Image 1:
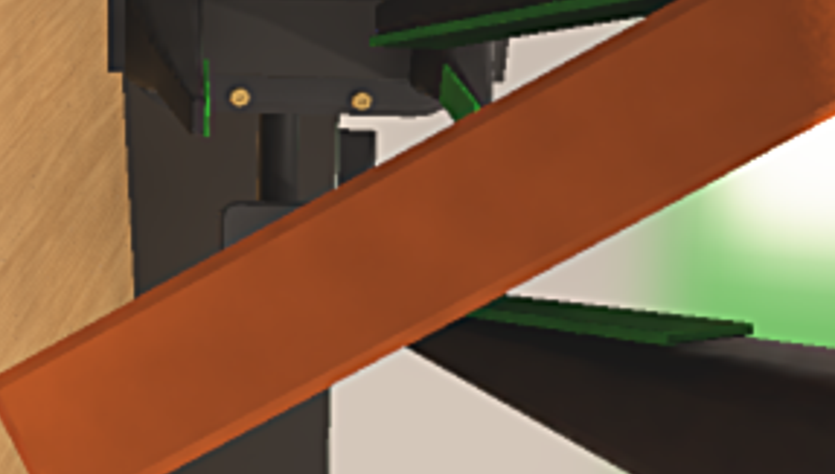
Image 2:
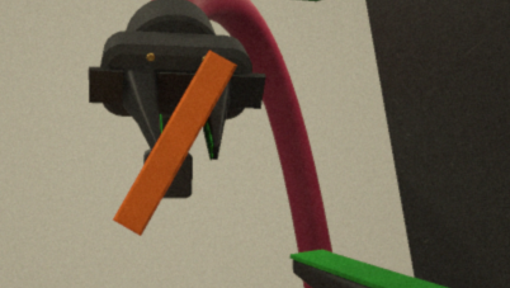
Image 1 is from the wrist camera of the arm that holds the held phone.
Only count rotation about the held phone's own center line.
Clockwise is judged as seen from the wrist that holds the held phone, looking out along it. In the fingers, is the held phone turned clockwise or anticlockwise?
Anticlockwise
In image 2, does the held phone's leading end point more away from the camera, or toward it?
Toward
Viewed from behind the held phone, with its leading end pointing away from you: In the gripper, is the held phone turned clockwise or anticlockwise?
Anticlockwise
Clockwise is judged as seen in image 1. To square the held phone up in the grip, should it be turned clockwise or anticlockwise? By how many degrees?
28 deg clockwise
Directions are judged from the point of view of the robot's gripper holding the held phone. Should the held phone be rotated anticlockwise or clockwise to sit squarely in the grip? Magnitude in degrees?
28 deg clockwise
